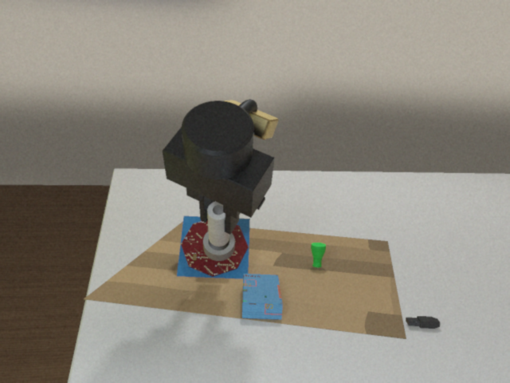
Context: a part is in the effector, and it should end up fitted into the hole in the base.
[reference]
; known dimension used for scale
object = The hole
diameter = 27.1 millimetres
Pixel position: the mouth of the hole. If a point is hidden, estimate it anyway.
(219, 240)
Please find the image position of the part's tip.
(219, 237)
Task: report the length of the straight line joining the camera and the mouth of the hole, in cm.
69.4 cm
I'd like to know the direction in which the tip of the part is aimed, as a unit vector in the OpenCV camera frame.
[-0.04, 0.57, 0.82]
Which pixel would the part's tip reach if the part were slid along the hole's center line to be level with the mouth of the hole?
(219, 240)
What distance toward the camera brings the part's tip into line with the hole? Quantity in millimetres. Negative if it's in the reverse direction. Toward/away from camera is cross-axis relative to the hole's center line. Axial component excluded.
0
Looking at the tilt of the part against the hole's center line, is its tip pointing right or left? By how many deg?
0 degrees
